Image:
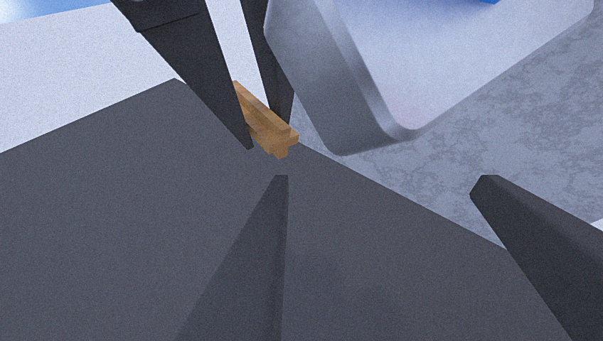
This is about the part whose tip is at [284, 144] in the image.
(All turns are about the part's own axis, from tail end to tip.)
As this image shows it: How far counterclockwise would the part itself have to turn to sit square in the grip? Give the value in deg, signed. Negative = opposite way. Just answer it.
16.1
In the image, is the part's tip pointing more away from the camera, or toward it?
Toward
